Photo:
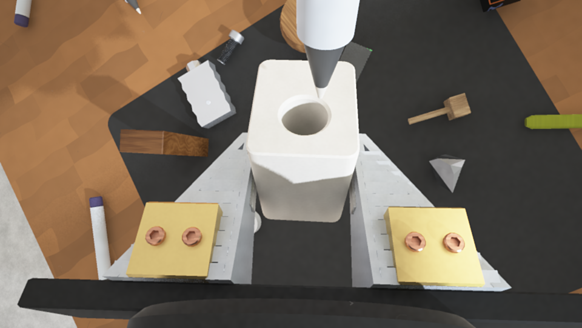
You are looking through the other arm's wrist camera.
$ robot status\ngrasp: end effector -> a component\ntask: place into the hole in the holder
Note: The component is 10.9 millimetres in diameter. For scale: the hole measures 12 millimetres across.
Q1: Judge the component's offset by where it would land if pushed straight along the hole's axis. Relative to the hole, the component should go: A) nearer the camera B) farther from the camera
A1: A
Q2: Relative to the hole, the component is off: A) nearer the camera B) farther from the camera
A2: B
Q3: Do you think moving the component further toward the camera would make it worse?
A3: No
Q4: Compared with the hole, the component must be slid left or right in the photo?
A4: Left
